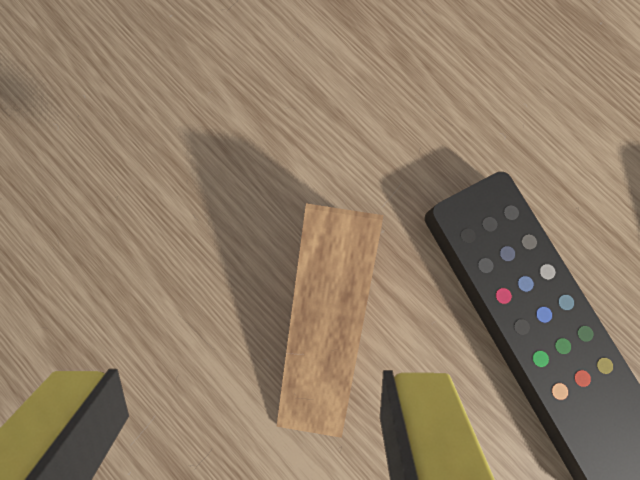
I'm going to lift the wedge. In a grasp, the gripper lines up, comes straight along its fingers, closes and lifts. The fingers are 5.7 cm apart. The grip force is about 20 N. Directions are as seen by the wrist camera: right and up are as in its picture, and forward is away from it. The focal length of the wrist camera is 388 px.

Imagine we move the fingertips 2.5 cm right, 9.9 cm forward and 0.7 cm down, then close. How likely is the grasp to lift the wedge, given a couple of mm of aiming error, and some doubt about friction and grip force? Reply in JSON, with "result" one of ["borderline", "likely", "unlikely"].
{"result": "likely"}

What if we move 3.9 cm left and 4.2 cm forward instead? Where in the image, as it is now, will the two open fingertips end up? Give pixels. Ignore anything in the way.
(71, 342) and (242, 342)

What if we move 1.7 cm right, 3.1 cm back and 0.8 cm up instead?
(134, 422) and (537, 424)

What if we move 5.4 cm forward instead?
(199, 333) and (357, 334)

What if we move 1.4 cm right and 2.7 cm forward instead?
(219, 355) and (414, 356)

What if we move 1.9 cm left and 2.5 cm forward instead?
(103, 357) and (301, 358)

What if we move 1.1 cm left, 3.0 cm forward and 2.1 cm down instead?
(137, 422) and (326, 423)
